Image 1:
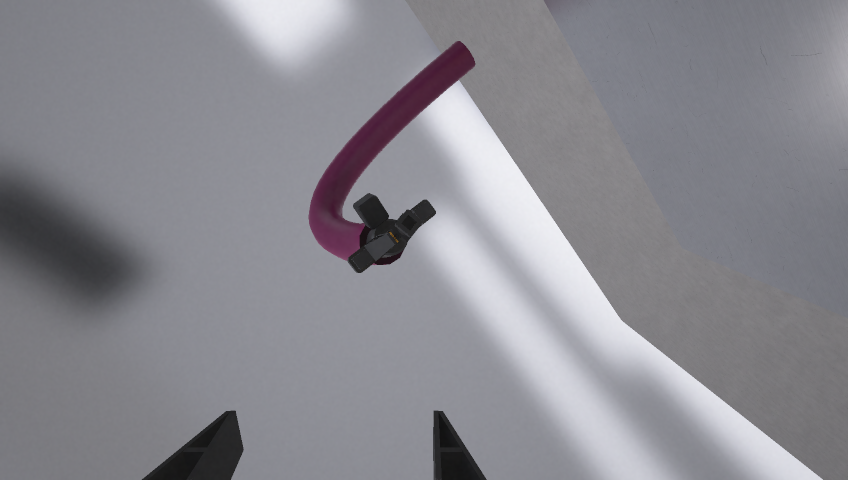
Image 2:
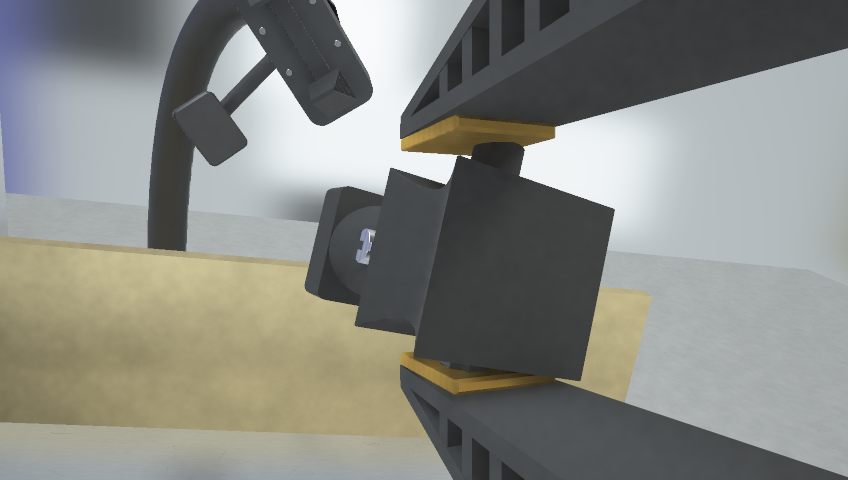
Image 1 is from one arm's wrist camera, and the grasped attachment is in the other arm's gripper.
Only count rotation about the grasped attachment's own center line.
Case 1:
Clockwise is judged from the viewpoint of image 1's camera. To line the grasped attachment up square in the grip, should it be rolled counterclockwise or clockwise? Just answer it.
Clockwise
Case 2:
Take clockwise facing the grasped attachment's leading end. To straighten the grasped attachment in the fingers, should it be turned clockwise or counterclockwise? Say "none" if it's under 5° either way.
Clockwise
